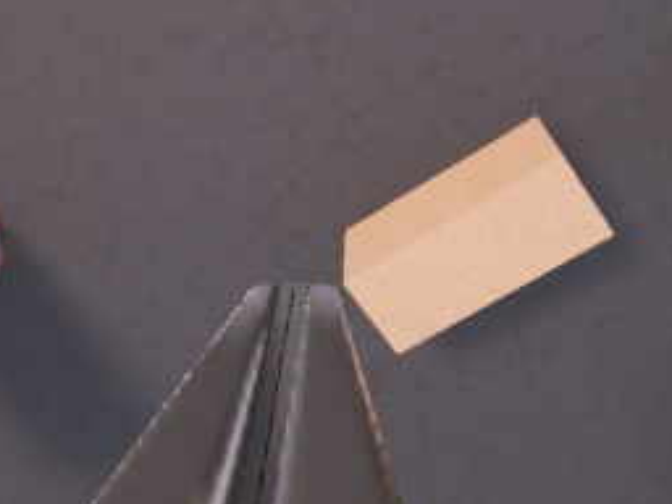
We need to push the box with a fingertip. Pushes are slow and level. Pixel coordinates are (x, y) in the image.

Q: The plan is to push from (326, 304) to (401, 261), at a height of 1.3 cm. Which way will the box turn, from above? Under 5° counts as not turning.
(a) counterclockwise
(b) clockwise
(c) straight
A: c
